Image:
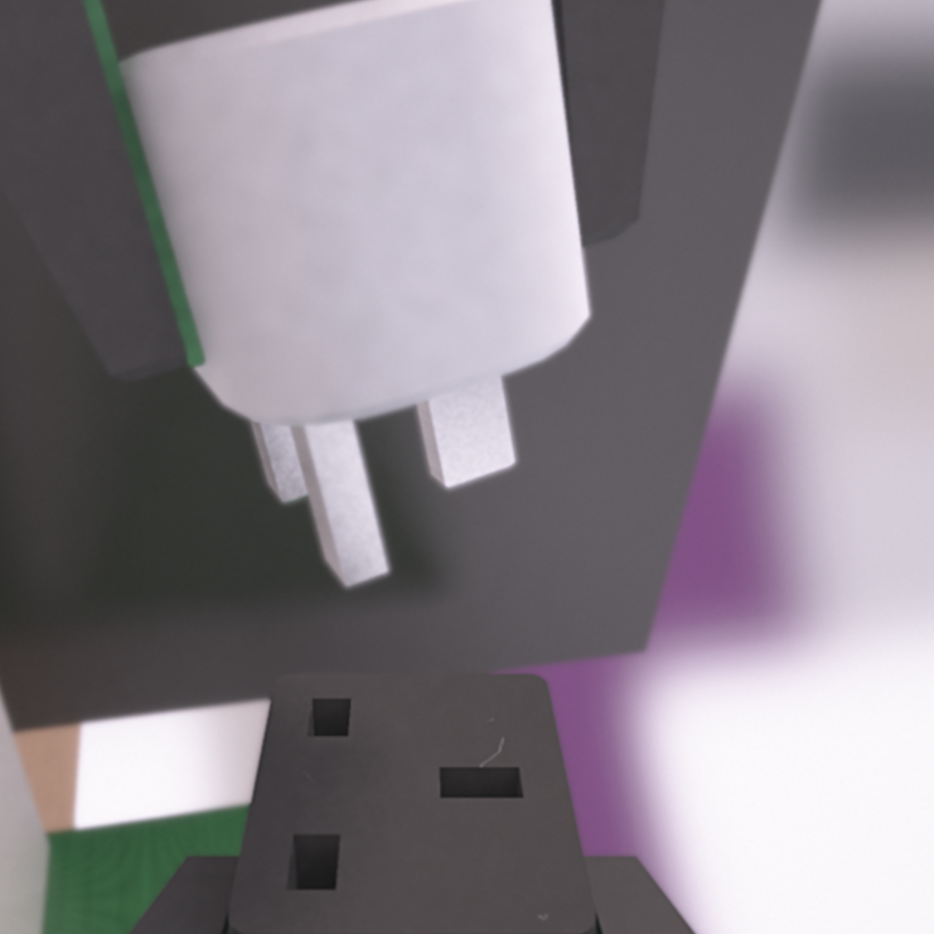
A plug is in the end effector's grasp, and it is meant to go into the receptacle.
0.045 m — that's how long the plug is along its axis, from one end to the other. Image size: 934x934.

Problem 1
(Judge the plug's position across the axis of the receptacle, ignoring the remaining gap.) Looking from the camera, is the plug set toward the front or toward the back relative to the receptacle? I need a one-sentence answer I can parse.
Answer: It is set toward the back.
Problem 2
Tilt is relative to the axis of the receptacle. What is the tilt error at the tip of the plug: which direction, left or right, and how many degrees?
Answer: Right, 10.9°
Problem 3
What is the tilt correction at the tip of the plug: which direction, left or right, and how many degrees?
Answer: Left, 10.9°
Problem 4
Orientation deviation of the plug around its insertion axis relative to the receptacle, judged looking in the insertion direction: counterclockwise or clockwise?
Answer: counterclockwise
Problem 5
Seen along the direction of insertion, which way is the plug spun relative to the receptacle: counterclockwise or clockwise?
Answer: It's spun counterclockwise.
